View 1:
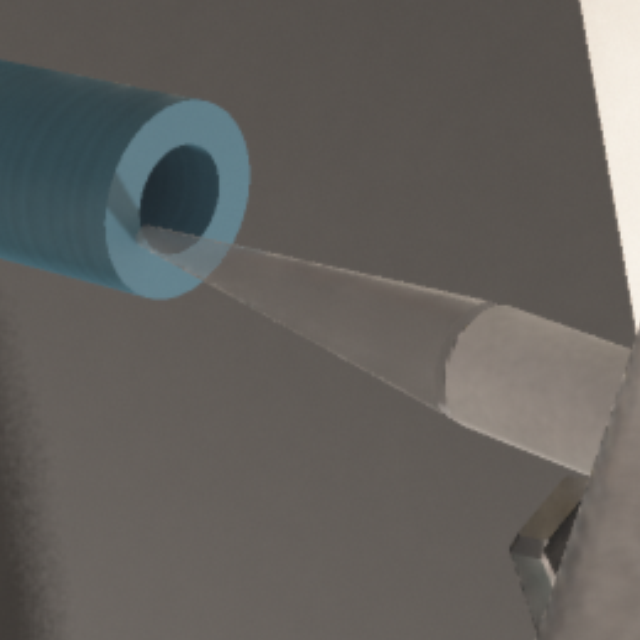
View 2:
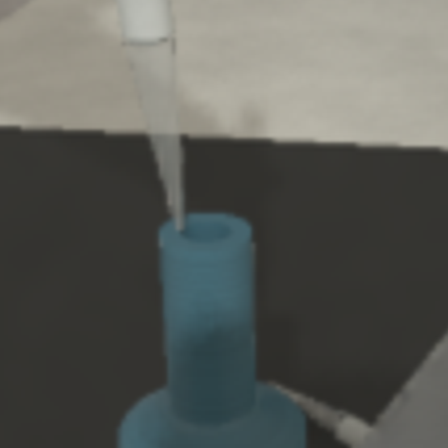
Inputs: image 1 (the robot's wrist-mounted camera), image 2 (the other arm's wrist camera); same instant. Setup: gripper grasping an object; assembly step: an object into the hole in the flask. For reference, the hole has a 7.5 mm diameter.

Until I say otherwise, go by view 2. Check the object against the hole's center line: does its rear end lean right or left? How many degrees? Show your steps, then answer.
Tip at x=180, y=228
30 mm back along its center line: x=148, y=34
If it were straight, that would be at x=170, y=34
The difference has a component of 22.0 px left
At about 7.46 px/mm, that's 22.0 / 7.46 = 2.9 mm
Its rear end leans asin(2.9 / 30) = 6° that way, so its tip points right
So: 6° left
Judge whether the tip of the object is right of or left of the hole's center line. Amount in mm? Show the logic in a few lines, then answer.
Tip at x=180, y=228, hole at x=206, y=231
Gap along the axis ≈ 0.2 mm
Pushed straight in, it lands at x=180, y=229
Its miss has a component of 25.5 px left
Scale that way ≈ 6.89 px/mm
Offset = 25.5 / 6.89 = 3.7 mm
So: 3.7 mm left
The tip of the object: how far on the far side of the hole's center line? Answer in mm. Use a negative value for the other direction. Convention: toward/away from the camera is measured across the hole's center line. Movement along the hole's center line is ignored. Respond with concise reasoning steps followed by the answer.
View 2: tip at x=180, y=228, hole at x=206, y=231
View 1: tip at x=144, y=235, hole at x=180, y=199
Let g be the gap along the axis, d the offset away from view 2's camera, and s the offset to the right in view 2
s ≈ -3.7 mm
In view 2 it looks 0.6 mm out along the axis: 0.9 g + 0.43 d = 0.6
In view 1 it looks -1.6 mm out along the axis: 0.74 g - 0.59 d + 0.31 s = -1.6
Solving: g = 0.2 mm, d = 1.0 mm
So: 1.0
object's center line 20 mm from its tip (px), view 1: x=361, y=318
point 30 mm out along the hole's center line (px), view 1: x=544, y=283
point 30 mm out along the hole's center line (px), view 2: x=198, y=37
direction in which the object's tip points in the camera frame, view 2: [0.02, 0.89, 0.46]
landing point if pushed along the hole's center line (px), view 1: x=142, y=235
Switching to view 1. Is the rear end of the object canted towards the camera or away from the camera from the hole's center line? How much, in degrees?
3° towards
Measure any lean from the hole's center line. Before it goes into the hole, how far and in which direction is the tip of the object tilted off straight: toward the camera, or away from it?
3° away from the camera
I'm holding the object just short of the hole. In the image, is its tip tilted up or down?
Up
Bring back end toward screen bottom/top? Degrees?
Toward screen top, 5°
